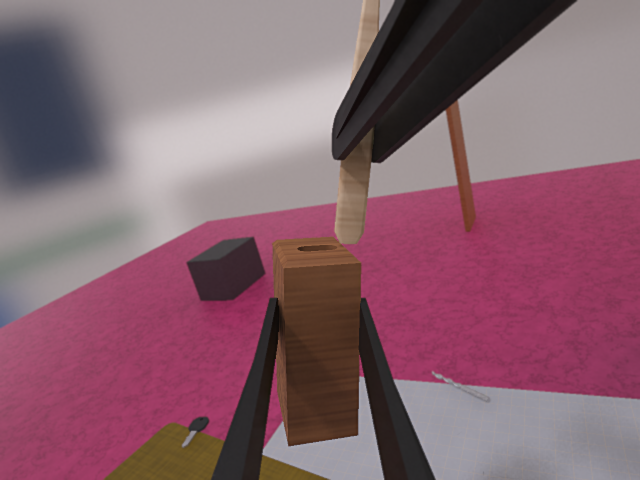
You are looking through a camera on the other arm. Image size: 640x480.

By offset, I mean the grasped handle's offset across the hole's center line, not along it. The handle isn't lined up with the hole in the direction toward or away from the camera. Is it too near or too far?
Too far

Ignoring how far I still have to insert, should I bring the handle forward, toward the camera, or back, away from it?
I should bring it forward.

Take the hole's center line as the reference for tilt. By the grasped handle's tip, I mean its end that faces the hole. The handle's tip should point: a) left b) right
b

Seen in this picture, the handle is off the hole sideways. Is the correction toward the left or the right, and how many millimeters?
Toward the left, 10.7 mm
